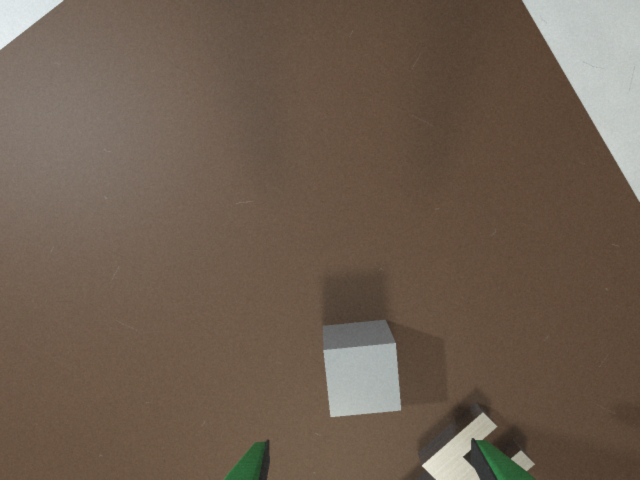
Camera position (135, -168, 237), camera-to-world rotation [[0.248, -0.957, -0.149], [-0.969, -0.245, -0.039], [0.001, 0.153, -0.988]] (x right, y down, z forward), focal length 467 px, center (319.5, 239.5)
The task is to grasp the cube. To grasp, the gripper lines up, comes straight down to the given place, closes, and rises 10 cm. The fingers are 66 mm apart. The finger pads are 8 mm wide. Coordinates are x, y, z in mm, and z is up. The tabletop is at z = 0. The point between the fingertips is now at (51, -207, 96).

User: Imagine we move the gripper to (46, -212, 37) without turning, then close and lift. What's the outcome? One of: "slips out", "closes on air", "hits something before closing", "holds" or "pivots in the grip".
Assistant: closes on air

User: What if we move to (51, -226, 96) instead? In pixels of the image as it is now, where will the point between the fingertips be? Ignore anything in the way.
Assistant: (426, 463)

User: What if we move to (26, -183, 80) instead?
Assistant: (285, 467)
